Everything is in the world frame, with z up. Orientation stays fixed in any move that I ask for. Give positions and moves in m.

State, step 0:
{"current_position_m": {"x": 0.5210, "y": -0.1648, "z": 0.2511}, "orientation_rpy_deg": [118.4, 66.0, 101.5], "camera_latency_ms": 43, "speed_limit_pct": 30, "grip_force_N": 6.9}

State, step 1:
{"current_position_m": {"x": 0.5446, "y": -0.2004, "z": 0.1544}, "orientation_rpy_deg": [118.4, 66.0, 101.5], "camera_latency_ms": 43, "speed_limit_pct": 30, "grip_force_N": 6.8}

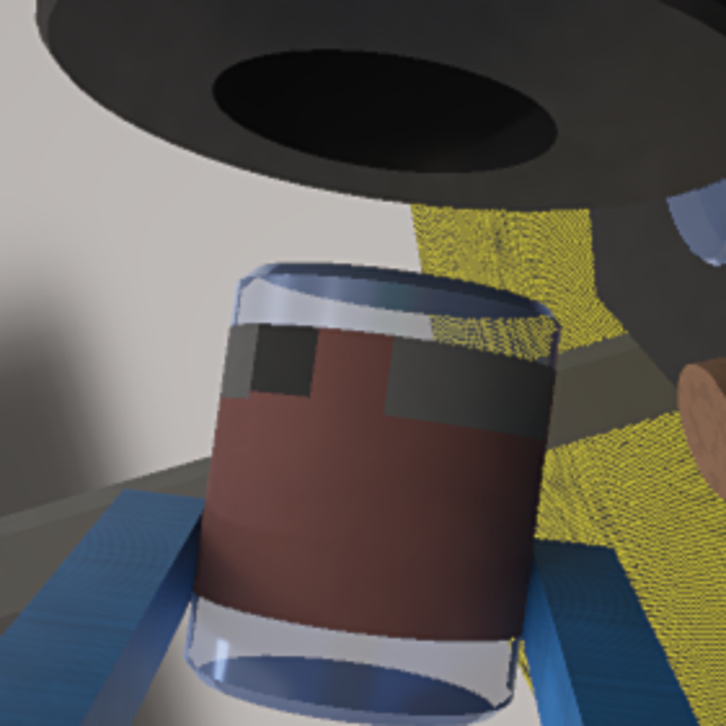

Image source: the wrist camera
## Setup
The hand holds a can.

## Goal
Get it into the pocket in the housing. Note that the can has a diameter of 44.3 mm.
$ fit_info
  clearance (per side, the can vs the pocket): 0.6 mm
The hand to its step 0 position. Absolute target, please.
{"x": 0.5210, "y": -0.1648, "z": 0.2511}

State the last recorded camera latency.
43 ms

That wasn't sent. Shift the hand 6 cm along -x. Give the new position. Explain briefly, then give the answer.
Now at {"x": 0.5446, "y": -0.2004, "z": 0.1544}
Move by {"x": -0.0600, "y": 0.0000, "z": 0.0000}
x: 0.5446 - 0.0600 = 0.4846
y: -0.2004 + 0.0000 = -0.2004
z: 0.1544 + 0.0000 = 0.1544
Final answer: {"x": 0.4846, "y": -0.2004, "z": 0.1544}
